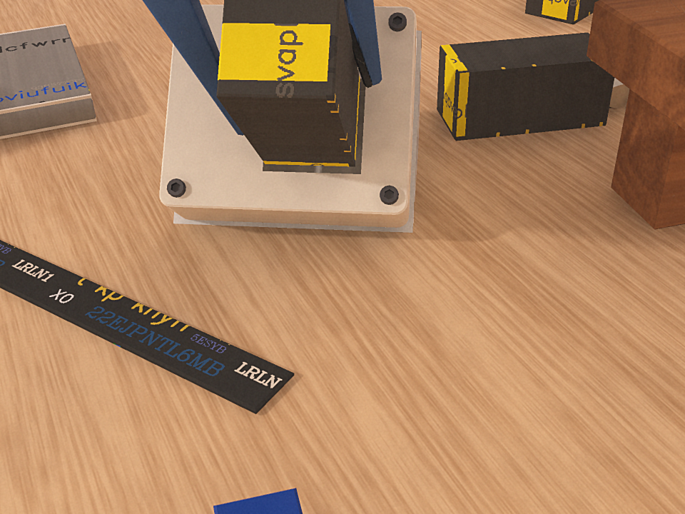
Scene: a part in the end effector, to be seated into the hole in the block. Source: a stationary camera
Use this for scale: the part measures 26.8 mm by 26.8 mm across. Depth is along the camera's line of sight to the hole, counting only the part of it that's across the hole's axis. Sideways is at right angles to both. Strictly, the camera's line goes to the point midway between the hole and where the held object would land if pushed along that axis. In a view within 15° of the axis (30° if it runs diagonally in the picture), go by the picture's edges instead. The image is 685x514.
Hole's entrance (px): (314, 124)
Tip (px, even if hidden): (312, 122)
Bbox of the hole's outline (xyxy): [262, 76, 366, 174]
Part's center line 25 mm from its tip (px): (300, 93)
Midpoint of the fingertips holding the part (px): (310, 107)

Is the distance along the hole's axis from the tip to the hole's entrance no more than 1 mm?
Yes
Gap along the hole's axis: 0 mm
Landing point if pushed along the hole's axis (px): (312, 122)
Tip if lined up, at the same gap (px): (314, 124)

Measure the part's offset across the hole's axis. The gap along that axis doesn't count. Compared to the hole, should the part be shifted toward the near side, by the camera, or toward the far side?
Toward the near side, 1 mm.

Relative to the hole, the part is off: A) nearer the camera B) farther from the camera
B

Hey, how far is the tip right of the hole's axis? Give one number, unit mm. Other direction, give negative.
0

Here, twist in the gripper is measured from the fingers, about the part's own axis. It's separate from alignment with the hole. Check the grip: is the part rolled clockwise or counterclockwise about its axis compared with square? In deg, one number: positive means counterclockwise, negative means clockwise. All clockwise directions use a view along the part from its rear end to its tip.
-23.1

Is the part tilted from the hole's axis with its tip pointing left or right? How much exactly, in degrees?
0.1° right
